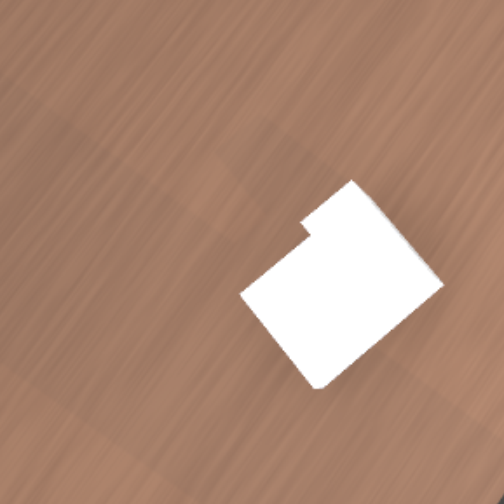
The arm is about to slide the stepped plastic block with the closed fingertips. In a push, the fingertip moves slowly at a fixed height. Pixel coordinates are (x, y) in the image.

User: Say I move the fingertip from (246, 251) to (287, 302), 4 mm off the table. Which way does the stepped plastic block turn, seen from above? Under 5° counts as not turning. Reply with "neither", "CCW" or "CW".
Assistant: CCW
